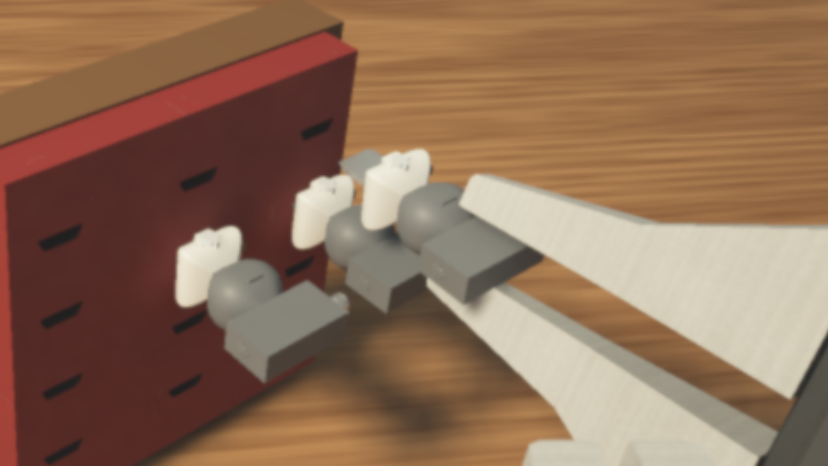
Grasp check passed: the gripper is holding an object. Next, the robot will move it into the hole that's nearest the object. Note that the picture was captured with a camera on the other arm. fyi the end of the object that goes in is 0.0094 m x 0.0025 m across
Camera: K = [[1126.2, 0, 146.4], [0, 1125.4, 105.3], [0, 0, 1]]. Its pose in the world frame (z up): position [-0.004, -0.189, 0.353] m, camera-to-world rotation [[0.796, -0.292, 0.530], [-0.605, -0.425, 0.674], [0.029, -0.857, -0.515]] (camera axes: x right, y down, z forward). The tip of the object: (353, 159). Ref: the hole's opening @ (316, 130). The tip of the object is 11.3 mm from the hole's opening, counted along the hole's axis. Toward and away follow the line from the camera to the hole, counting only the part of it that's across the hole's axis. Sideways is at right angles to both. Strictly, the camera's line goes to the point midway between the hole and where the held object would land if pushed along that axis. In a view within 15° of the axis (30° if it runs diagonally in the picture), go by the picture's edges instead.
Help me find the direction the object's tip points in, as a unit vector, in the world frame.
[0.07, 1.00, 0.01]
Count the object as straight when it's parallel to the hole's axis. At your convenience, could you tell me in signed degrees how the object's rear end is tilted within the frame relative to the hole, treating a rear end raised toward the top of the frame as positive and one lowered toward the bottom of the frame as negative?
-3.0°
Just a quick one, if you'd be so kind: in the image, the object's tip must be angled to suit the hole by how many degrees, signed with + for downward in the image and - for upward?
+3.0°
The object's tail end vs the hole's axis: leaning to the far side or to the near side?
Near side
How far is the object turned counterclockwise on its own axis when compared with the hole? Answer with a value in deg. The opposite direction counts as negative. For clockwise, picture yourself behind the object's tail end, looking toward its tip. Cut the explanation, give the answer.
+3.8
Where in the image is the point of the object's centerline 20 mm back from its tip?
(421, 207)
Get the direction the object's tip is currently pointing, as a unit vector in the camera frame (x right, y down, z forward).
[-0.54, -0.45, 0.71]
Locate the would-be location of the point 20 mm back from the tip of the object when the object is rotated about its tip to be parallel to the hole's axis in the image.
(426, 204)
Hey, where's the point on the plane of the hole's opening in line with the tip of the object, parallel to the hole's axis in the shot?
(316, 135)
